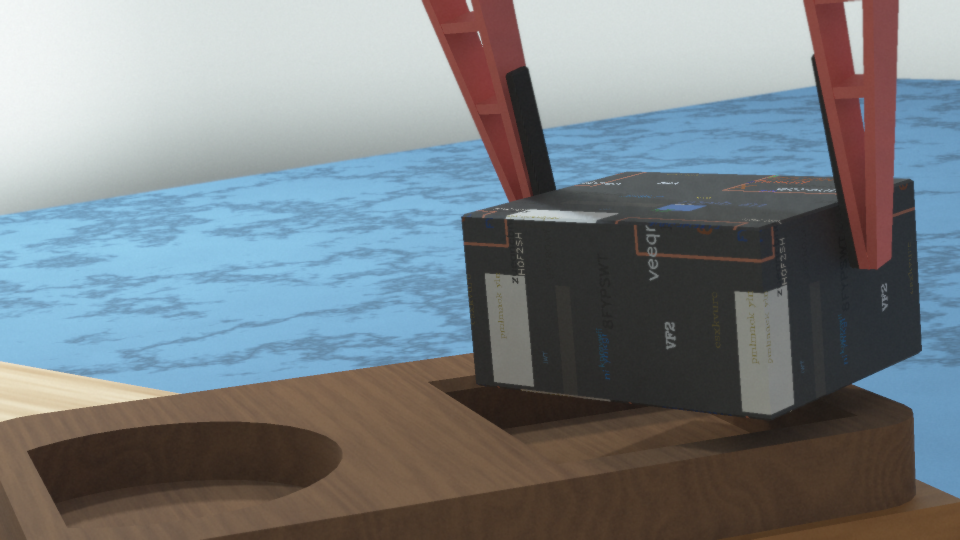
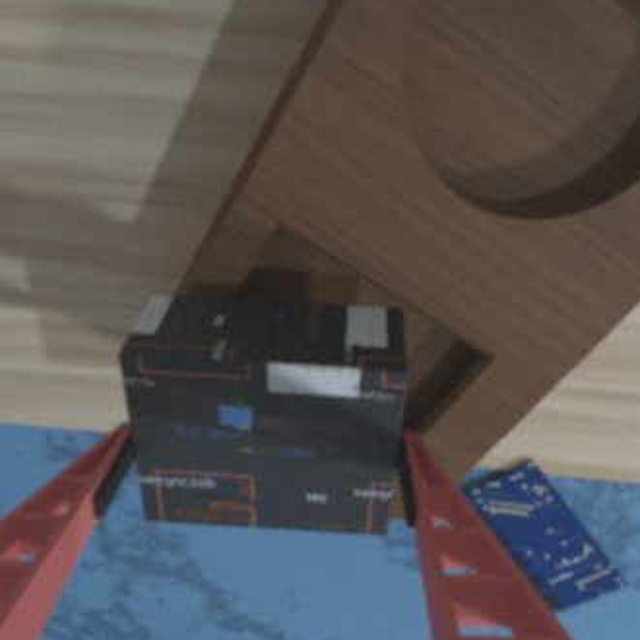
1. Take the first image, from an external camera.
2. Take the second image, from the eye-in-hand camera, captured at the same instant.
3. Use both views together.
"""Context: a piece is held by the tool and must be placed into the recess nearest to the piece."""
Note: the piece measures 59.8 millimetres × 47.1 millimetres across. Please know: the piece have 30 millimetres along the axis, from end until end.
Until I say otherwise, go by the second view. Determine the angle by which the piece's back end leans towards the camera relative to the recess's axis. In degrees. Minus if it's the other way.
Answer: +1

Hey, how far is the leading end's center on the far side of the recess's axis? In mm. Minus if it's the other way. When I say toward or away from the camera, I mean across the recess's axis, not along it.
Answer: +3.4

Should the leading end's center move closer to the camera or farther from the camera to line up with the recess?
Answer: Closer

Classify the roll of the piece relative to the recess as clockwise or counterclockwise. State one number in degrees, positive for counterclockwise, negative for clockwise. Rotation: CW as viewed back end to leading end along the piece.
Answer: +30

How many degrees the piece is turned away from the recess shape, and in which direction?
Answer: 30° counterclockwise

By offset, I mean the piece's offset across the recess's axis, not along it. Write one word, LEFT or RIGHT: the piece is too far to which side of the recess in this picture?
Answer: LEFT

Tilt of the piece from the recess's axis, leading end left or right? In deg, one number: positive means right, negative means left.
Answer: -1

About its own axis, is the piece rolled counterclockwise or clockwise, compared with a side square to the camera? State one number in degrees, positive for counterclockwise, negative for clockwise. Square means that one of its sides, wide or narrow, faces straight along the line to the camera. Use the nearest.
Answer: +10
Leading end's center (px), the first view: [697, 369]
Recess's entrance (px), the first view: [628, 397]
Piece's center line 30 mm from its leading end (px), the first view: [685, 196]
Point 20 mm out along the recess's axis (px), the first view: [622, 285]
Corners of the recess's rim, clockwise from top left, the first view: [440, 382], [681, 347], [841, 414], [564, 459]
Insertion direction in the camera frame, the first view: [0.07, 0.98, 0.17]
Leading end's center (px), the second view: [278, 383]
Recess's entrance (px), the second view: [332, 368]
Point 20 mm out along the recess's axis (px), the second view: [328, 412]
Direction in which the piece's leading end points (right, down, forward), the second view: [0.05, -0.61, 0.79]
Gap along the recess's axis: 6.0 mm
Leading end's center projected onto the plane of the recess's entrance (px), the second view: [281, 371]
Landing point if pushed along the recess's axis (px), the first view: [699, 403]
